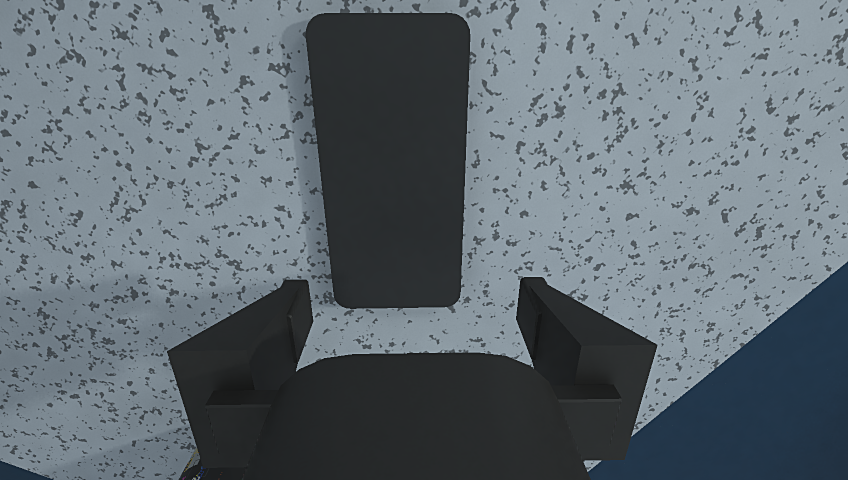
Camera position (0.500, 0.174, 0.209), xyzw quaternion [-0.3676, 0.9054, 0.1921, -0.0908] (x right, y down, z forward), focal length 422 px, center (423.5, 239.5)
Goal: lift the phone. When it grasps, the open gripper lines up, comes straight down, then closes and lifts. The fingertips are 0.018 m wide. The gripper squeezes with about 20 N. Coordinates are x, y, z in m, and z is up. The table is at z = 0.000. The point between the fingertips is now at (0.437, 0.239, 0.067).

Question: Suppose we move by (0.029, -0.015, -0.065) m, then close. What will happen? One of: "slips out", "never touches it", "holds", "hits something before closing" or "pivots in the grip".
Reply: holds

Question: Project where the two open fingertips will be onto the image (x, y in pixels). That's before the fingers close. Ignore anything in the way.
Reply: (311, 179) and (474, 178)

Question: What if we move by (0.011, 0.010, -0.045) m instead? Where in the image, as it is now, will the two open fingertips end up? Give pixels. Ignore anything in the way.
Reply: (301, 251) and (467, 250)

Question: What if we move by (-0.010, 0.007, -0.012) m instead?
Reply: (325, 310) and (514, 308)
